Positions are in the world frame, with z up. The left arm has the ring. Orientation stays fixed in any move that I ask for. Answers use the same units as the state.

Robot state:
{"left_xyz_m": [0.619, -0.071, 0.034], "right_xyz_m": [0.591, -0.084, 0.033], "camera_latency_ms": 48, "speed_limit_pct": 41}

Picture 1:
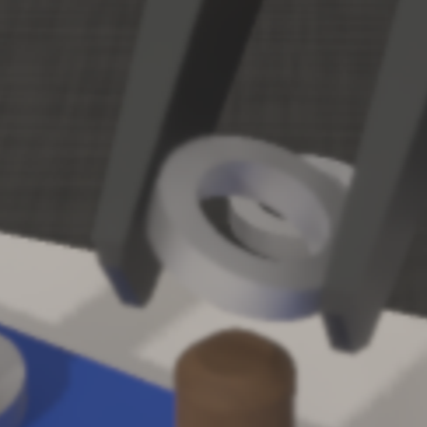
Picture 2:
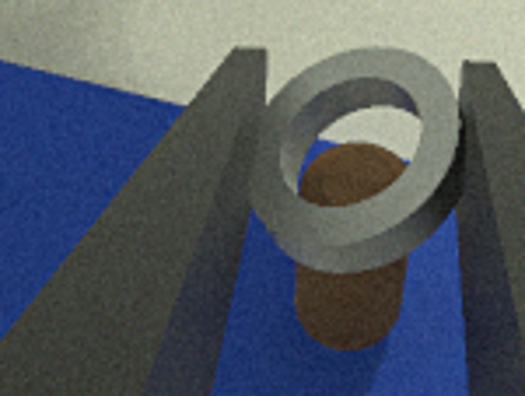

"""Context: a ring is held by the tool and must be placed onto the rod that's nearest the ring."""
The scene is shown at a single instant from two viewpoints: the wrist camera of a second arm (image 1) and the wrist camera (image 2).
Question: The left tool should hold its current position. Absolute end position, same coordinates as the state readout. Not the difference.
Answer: [0.619, -0.071, 0.034]
